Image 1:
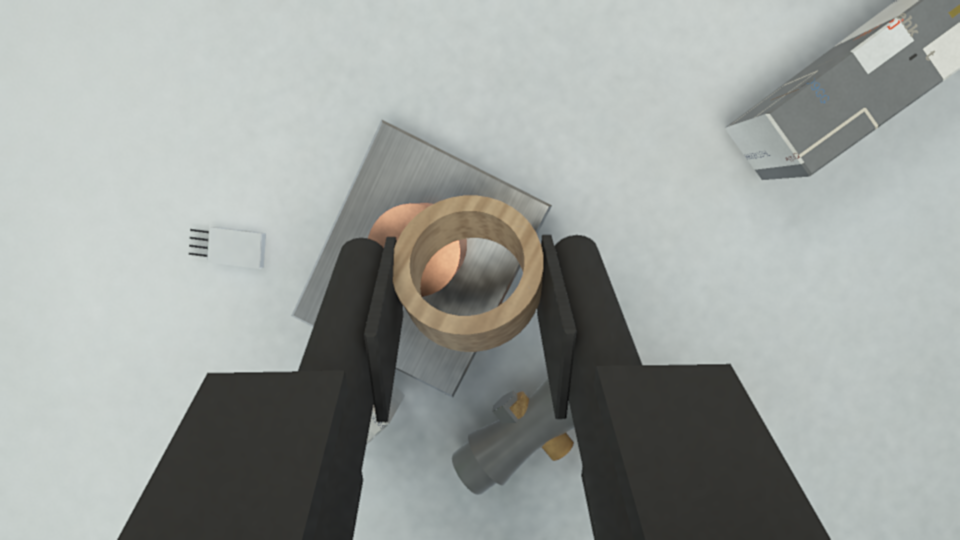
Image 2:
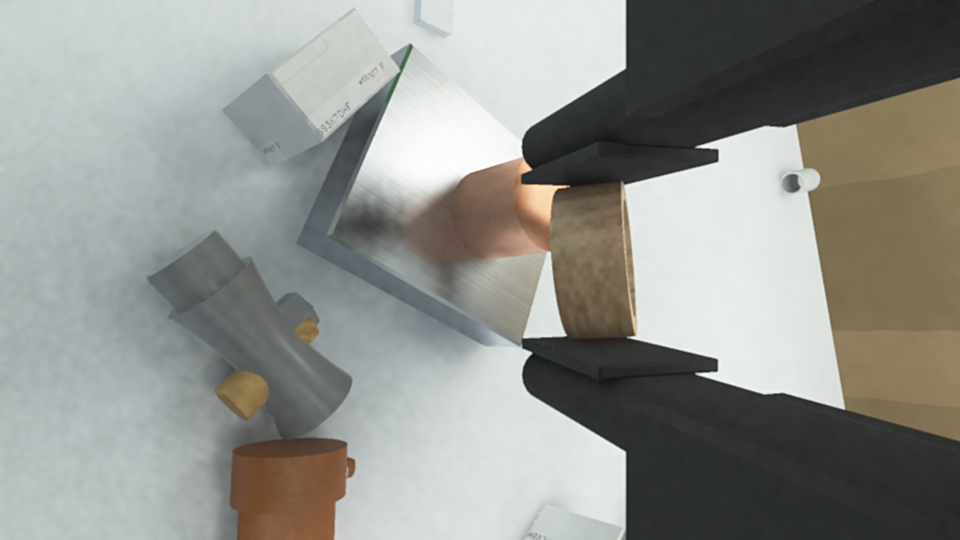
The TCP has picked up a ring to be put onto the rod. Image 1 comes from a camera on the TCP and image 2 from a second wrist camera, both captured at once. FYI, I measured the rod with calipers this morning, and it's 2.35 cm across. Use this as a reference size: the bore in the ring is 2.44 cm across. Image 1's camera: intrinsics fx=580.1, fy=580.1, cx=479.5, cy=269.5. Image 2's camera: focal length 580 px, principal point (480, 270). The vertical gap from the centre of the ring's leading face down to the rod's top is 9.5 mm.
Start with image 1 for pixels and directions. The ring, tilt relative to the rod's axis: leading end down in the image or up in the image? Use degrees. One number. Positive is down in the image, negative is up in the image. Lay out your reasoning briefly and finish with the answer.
Leading end at (472, 285)
10 mm back along its center line: (468, 267)
If it were straight, that would be at (468, 291)
The difference has a component of 23.2 px up in the image
At about 4.59 px/mm, that's 23.2 / 4.59 = 5.1 mm
Its rear end leans asin(5.1 / 10) = 31° that way, so its leading end points down in the image
Final answer: 31

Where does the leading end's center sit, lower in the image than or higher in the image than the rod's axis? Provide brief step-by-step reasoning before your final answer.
Leading end at (472, 285), rod at (412, 251)
Gap along the axis ≈ 9.5 mm
Pushed straight on, it lands at (475, 279)
Its miss has a component of 27.8 px down in the image
Scale that way ≈ 4.0 px/mm
Offset = 27.8 / 4.0 = 7.0 mm
Final answer: lower

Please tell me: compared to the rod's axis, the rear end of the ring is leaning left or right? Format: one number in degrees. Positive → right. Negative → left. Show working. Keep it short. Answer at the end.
Leading end at (472, 285)
10 mm back along its center line: (468, 267)
If it were straight, that would be at (468, 291)
The difference has a component of 1.0 px left
At about 4.62 px/mm, that's 1.0 / 4.62 = 0.2 mm
Its rear end leans asin(0.2 / 10) = 1° that way, so its leading end points right
Final answer: -1

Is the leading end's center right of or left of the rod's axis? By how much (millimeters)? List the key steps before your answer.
Leading end at (472, 285), rod at (412, 251)
Gap along the axis ≈ 9.5 mm
Pushed straight on, it lands at (475, 279)
Its miss has a component of 62.0 px right
Scale that way ≈ 4.0 px/mm
Offset = 62.0 / 4.0 = 15.5 mm
Final answer: 15.5 mm right

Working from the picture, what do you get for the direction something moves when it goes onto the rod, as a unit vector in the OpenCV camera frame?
[0.06, -0.12, 0.99]

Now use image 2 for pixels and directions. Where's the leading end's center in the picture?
(565, 263)

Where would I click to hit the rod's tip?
(548, 201)

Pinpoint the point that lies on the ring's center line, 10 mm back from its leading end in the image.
(612, 259)

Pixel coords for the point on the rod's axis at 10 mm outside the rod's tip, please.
(583, 194)

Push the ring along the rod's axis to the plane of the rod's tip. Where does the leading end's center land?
(532, 267)
